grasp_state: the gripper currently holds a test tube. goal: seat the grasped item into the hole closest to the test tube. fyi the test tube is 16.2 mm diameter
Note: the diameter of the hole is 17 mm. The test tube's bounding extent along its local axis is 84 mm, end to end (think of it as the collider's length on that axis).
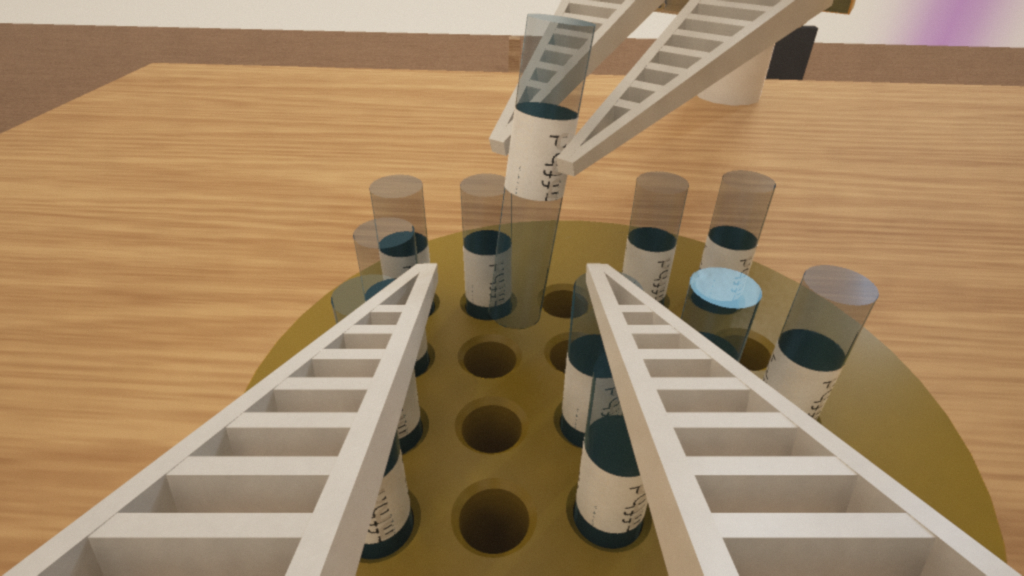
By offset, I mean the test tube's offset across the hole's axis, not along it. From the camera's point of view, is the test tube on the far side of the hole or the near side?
The far side

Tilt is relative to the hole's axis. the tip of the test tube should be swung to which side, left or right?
right

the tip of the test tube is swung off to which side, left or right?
left

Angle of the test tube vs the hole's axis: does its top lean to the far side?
Yes

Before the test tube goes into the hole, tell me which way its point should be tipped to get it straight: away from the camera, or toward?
Away
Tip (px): (514, 315)
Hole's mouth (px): (489, 355)
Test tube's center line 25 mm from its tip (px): (525, 243)
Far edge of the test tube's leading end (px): (513, 302)
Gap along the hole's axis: 13.6 mm
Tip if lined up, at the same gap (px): (489, 322)
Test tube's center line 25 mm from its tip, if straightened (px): (515, 246)
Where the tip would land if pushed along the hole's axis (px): (513, 347)
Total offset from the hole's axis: 8.3 mm
